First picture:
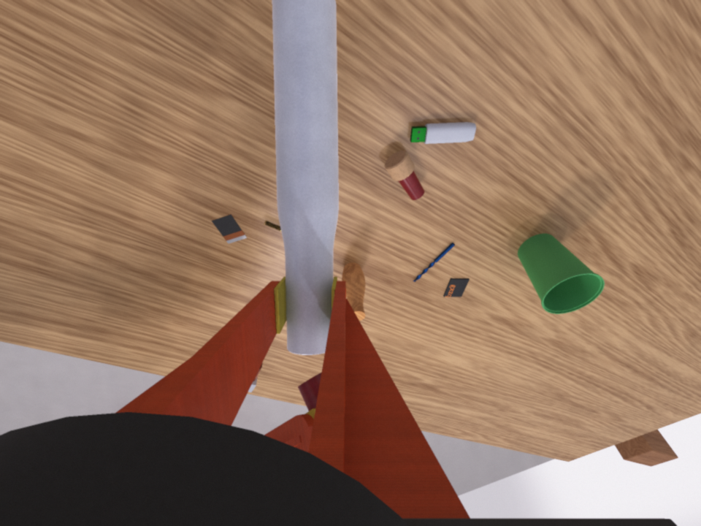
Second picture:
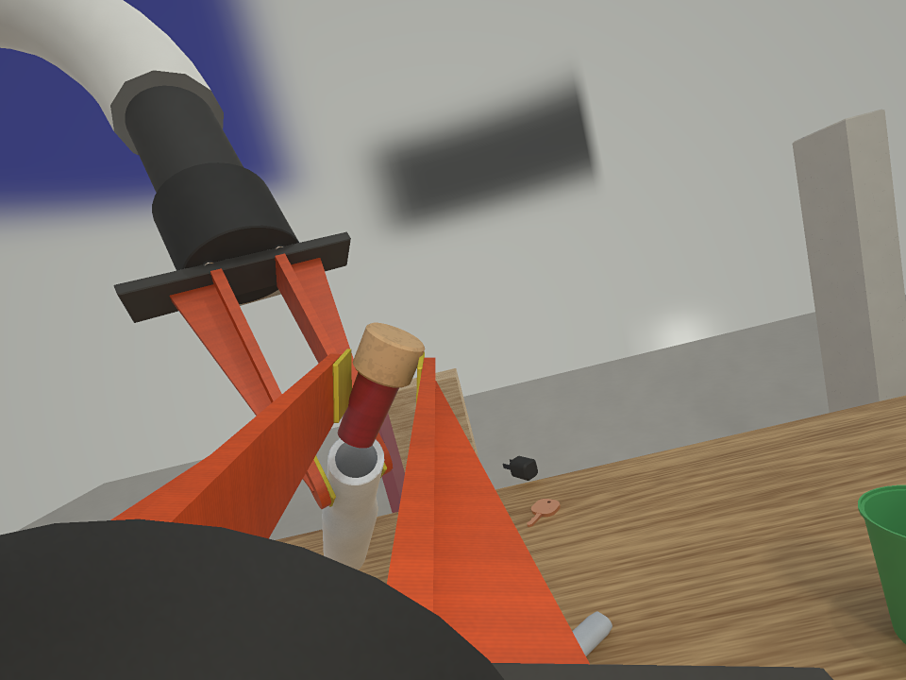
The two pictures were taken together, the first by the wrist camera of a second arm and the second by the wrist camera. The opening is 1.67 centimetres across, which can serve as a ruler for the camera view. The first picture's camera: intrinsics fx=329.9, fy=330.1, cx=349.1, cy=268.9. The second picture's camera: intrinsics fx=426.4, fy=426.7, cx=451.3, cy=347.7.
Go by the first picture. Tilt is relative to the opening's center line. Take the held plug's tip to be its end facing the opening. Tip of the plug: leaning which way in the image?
Left

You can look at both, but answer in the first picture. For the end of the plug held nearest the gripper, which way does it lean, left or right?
right

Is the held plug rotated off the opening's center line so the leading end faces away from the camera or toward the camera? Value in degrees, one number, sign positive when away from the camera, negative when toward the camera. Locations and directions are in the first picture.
24.9

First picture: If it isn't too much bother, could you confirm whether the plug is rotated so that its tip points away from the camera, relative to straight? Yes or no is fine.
Yes

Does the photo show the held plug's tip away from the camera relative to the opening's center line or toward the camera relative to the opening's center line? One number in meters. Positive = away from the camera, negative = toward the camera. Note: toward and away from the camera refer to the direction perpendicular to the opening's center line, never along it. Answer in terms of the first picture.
-0.0024

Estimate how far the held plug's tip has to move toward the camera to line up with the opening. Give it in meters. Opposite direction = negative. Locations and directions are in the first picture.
-0.0024

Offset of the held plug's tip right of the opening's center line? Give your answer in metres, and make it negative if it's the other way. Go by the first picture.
-0.0001
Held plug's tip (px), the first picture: (311, 378)
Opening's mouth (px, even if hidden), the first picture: (311, 347)
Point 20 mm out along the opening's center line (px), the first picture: (311, 388)
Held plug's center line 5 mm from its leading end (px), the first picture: (316, 388)
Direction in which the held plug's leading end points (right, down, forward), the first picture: [-0.50, -0.82, 0.27]
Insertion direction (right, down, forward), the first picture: [-0.01, -1.00, -0.06]
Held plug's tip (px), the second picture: (355, 436)
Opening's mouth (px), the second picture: (356, 457)
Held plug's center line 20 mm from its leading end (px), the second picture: (374, 391)
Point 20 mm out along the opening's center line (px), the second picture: (359, 435)
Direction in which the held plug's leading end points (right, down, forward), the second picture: [-0.39, 0.89, 0.24]
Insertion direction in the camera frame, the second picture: [-0.22, 0.61, 0.76]
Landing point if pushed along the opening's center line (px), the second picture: (354, 452)
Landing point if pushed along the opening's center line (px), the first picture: (310, 349)
